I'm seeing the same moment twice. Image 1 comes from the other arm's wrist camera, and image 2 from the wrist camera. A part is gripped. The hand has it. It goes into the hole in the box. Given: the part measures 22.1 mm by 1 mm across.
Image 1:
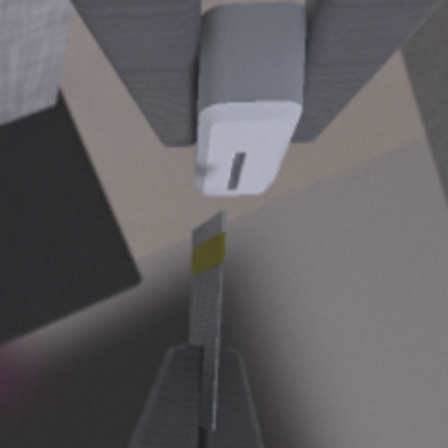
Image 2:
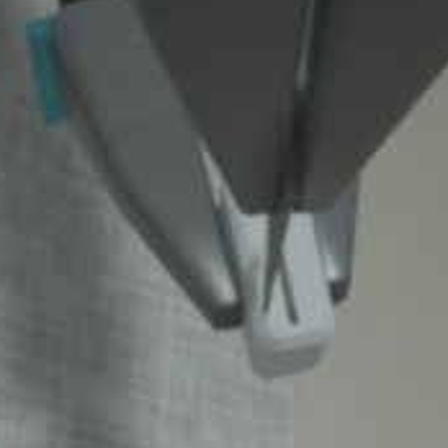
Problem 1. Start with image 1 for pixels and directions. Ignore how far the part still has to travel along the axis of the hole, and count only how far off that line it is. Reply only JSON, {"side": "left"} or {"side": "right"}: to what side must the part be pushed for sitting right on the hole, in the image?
{"side": "right"}
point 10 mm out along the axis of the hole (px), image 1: (234, 225)
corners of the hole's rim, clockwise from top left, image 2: (267, 224), (276, 222), (299, 323), (290, 325)

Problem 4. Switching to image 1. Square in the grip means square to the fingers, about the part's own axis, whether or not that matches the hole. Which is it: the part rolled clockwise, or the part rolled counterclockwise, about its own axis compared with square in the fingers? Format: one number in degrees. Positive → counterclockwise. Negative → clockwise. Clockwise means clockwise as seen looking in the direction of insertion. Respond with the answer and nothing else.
-3
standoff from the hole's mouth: 8 mm

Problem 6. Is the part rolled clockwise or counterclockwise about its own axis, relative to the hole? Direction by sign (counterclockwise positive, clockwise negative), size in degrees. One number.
-15
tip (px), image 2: (266, 268)
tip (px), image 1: (208, 221)

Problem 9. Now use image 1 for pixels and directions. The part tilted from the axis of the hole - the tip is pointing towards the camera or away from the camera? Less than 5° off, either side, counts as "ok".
ok

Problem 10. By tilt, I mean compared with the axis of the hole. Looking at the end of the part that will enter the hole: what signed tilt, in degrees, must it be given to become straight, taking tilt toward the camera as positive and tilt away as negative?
-3°
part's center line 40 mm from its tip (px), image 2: (294, 137)
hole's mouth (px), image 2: (283, 273)
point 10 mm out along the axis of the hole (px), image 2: (290, 245)

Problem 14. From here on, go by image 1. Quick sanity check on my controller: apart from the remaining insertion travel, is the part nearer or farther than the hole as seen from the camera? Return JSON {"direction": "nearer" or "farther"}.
{"direction": "farther"}

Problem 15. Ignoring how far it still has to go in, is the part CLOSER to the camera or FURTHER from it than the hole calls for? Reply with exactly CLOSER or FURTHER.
FURTHER
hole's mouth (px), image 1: (235, 173)
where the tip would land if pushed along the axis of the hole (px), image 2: (261, 290)

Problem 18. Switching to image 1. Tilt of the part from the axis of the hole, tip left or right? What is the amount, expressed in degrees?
right, 2°

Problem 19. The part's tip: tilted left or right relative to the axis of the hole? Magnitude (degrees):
right, 2°
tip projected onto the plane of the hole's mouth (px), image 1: (208, 178)
